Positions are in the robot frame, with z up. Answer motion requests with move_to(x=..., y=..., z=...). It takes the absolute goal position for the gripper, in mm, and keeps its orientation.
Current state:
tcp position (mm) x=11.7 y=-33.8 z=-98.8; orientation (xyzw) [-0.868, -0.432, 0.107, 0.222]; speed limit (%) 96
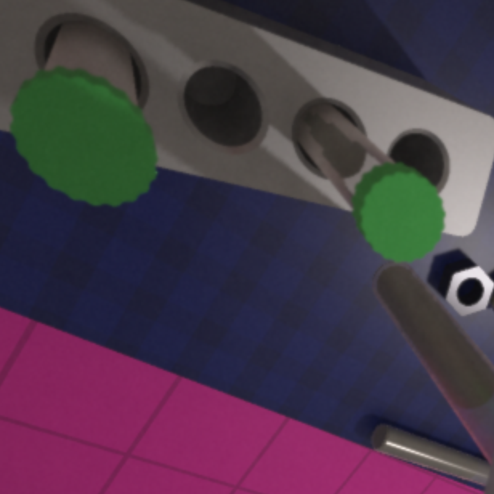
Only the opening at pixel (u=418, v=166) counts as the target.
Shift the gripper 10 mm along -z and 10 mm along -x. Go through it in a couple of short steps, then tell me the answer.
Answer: Now at x=11.7 y=-33.8 z=-98.8
Move by x=-10.0 y=0.0 z=-10.0
x: 11.7 - 10.0 = 1.7
y: -33.8 + 0.0 = -33.8
z: -98.8 - 10.0 = -108.8
Answer: move_to(x=1.7, y=-33.8, z=-108.8)
